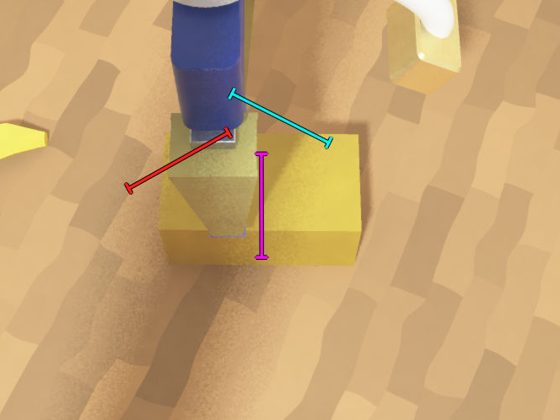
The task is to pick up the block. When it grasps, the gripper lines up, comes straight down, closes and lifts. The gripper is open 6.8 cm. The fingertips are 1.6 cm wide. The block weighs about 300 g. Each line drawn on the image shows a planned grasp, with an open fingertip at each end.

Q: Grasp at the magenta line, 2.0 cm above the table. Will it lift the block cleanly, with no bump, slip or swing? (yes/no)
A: yes
